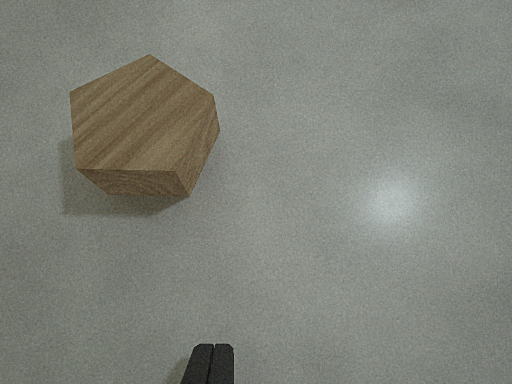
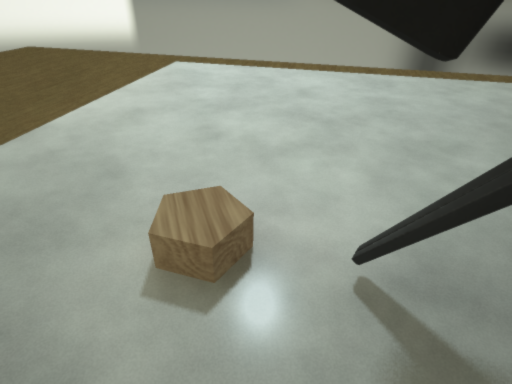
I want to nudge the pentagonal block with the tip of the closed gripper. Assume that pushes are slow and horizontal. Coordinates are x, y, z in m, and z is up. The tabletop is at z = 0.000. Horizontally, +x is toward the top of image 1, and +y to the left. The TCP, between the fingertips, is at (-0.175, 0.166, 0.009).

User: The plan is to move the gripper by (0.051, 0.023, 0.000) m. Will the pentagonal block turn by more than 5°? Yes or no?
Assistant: No

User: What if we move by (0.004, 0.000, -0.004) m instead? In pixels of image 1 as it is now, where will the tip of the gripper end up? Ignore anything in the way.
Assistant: (216, 330)
